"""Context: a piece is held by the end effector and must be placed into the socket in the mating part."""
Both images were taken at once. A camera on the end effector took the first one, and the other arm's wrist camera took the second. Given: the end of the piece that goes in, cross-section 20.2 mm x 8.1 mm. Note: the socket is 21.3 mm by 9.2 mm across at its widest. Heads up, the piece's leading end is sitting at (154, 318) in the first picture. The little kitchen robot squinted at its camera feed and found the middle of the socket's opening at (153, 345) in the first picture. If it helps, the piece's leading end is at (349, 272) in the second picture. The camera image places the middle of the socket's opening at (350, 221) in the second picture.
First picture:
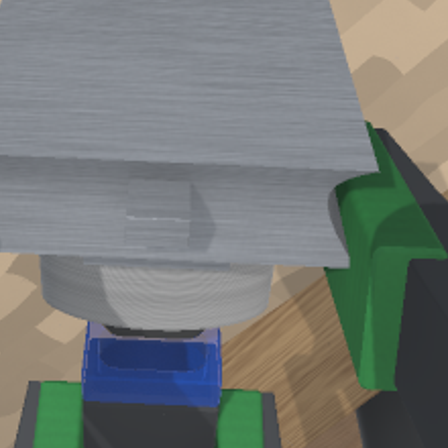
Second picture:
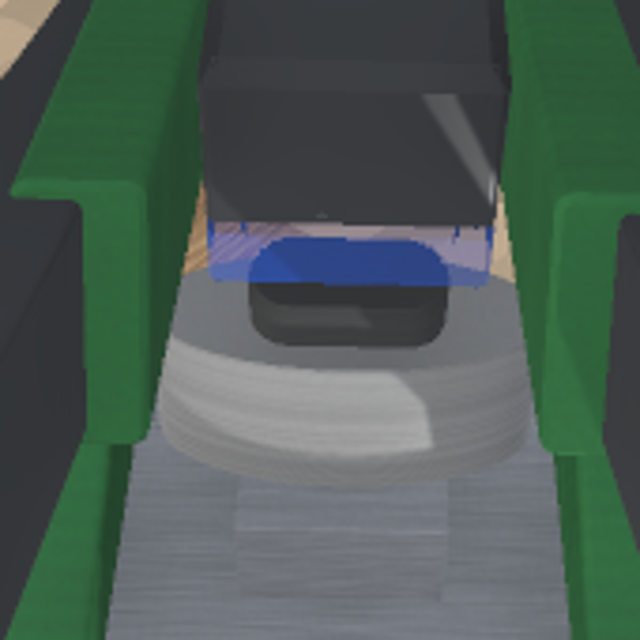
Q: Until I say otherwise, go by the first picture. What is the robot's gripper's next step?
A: It's lined up and straight, so guide it straight in.
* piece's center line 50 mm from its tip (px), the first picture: (162, 113)
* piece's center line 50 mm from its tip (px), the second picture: (342, 523)
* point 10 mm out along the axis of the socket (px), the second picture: (348, 283)
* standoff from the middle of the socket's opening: 8.1 mm
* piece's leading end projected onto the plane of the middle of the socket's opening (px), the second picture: (350, 221)
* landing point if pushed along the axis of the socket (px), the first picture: (153, 345)
